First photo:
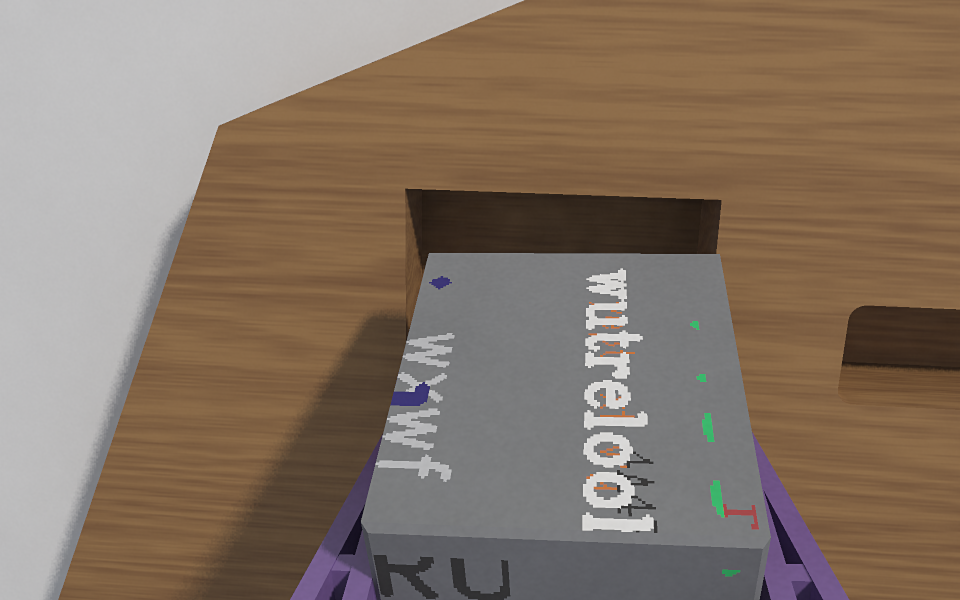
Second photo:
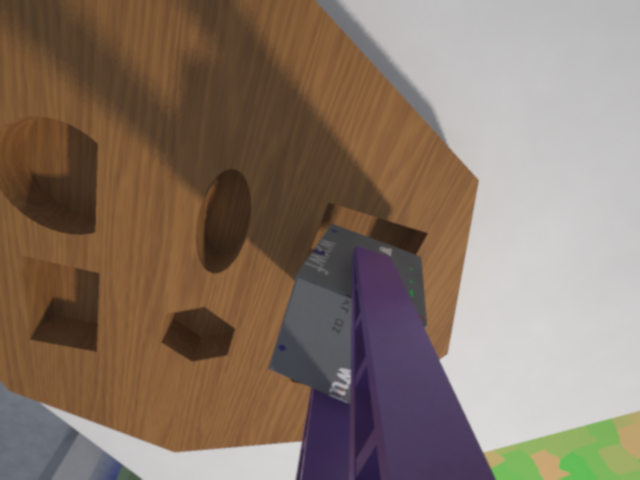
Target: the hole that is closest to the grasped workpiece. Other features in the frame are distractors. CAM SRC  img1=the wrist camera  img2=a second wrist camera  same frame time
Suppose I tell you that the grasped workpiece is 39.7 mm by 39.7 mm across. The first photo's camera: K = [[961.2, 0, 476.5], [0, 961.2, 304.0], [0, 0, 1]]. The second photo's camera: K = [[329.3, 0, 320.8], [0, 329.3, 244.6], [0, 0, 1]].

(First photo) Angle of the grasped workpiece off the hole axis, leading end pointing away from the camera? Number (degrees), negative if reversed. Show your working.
If it were straight, the grasped workpiece would be seen about 22° from end-on
It's seen about 40° from end-on
Its rear end leans 40 - 22 = 18° away from the camera, so its leading end points towards the camera
So: -18
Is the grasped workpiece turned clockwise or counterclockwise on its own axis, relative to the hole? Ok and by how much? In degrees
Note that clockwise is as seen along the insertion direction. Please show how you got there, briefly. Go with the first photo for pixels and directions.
Across its leading end, its midline runs from (446, 358) to (702, 363)
Matched to the hole, that would run from (446, 353) to (701, 368)
So it's rolled about 3° counterclockwise
So: 3° counterclockwise
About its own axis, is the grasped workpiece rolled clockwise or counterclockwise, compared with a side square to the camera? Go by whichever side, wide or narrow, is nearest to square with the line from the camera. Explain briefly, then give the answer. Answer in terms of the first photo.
Across its leading end, its midline runs from (446, 358) to (702, 363)
Square to the camera, that would run from (446, 355) to (701, 365)
So it's rolled about 2° counterclockwise
So: Counterclockwise
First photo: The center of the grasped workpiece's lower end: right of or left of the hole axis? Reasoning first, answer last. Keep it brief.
Leading end at (572, 360), hole at (554, 341)
Gap along the axis ≈ 8.4 mm
Pushed straight in, it lands at (571, 341)
Its miss has a component of 17.2 px right
Scale that way ≈ 6.33 px/mm
Offset = 17.2 / 6.33 = 2.7 mm
So: Right
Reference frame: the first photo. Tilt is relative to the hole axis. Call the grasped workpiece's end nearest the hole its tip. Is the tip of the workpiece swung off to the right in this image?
Yes.
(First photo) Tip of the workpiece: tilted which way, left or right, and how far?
2° to the right
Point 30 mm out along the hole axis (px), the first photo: (552, 424)
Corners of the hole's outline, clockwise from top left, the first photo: (405, 188), (721, 199), (692, 483), (406, 466)
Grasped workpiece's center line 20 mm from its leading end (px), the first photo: (569, 457)
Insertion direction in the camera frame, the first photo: [0.08, -0.32, 0.94]
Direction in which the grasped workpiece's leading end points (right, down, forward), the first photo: [0.10, -0.60, 0.80]
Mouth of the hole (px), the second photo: (359, 262)
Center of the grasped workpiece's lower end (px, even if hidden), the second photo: (360, 277)
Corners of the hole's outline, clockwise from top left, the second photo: (328, 202), (428, 233), (384, 312), (295, 290)
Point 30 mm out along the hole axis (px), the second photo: (371, 304)
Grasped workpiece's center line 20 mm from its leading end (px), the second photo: (353, 300)
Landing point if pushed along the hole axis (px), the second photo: (357, 267)
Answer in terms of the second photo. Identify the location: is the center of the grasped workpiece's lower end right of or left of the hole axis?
Left
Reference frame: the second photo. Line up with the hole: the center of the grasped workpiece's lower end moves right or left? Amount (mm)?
1.4 mm right
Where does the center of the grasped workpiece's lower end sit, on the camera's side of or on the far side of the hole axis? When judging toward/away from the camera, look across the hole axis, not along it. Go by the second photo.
Far side
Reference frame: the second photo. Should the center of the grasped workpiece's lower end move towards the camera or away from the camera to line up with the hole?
Towards
